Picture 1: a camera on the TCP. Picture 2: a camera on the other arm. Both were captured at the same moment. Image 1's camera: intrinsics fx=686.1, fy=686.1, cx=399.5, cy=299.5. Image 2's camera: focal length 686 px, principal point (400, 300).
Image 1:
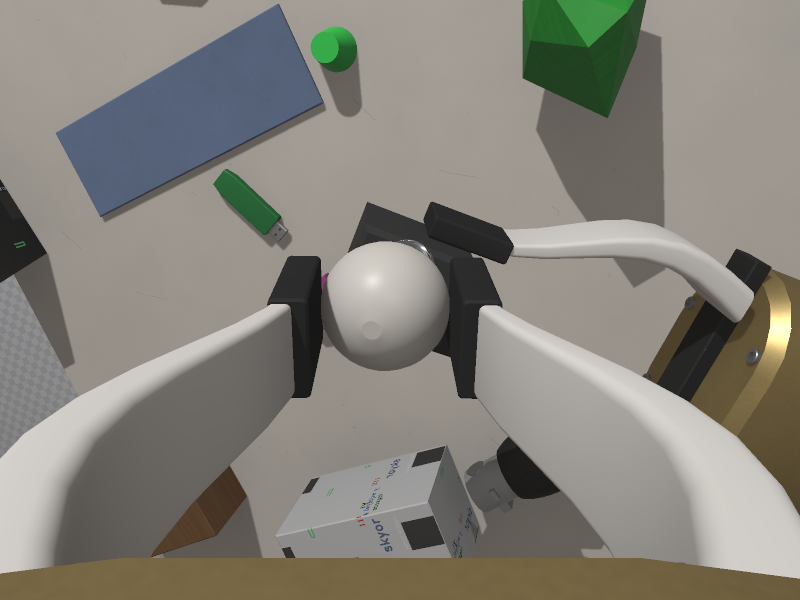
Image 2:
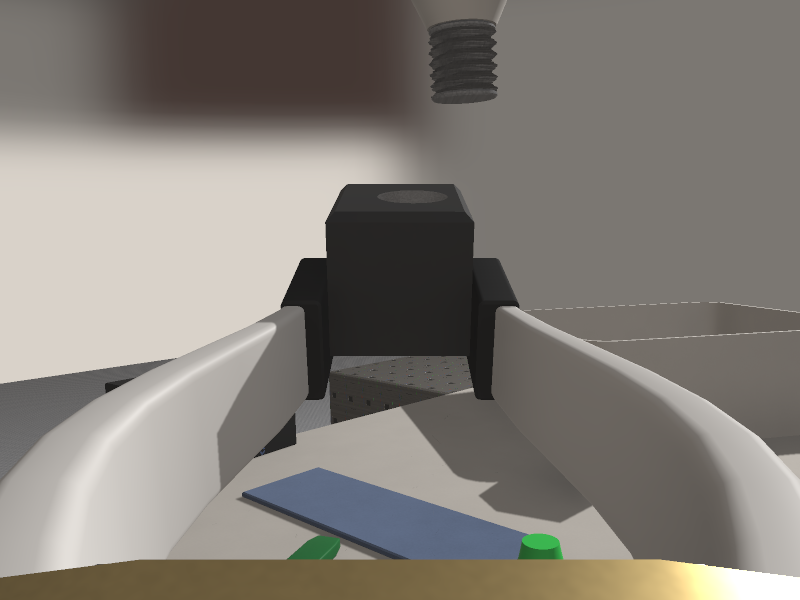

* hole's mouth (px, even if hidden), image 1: (406, 281)
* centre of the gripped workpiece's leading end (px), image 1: (408, 264)
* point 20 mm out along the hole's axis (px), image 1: (408, 307)
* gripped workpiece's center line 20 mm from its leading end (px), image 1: (394, 289)
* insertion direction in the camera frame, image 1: [-0.02, -0.36, 0.93]
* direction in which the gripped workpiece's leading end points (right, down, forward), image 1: [0.17, -0.34, 0.92]
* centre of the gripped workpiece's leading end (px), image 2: (464, 99)
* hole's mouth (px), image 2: (412, 196)
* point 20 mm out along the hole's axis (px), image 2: (413, 96)
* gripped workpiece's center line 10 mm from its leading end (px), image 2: (462, 48)
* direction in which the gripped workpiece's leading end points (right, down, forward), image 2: [0.05, 0.99, 0.15]
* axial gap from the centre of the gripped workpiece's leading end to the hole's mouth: 19.2 mm
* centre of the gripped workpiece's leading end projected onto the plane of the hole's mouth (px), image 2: (461, 192)
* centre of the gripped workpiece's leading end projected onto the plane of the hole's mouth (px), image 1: (406, 243)
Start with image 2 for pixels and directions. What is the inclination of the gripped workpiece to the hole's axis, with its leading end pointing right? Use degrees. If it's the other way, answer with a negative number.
+4
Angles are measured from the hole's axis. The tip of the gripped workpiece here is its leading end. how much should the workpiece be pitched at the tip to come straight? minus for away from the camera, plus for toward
-10°
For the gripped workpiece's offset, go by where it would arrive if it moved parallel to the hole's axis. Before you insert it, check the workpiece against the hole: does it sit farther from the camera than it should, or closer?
Farther
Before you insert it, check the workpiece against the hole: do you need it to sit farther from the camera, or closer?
Closer
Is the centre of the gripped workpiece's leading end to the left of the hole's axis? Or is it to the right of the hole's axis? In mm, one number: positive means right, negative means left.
+10.3
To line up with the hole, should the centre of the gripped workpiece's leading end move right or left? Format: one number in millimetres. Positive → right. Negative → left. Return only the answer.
-10.3
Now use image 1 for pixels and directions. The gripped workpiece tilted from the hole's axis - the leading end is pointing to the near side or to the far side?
far side
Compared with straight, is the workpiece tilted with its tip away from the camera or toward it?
It's tilted with its tip away from the camera.
